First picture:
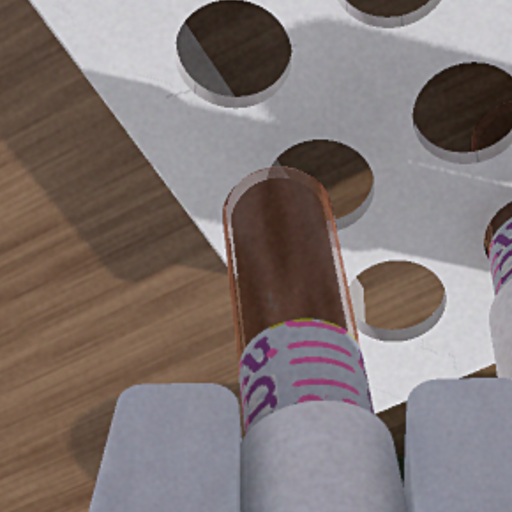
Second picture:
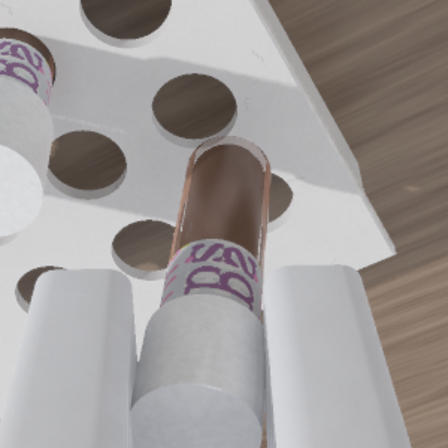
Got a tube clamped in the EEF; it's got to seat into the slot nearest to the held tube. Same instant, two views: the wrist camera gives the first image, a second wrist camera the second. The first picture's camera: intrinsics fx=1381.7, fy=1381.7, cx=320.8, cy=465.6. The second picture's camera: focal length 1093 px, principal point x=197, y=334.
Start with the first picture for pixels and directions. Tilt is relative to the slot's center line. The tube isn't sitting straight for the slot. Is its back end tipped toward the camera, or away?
Away
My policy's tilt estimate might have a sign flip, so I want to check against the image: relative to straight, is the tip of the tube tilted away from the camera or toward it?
The tip is tilted toward the camera.
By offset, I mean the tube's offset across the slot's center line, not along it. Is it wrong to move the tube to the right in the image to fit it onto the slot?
No
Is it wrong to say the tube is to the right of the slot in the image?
Yes
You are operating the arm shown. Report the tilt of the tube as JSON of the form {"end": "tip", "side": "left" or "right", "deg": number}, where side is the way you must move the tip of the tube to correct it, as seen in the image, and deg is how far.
{"end": "tip", "side": "right", "deg": 6.0}
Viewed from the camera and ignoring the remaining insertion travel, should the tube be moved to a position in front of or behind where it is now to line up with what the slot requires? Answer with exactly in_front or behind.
behind
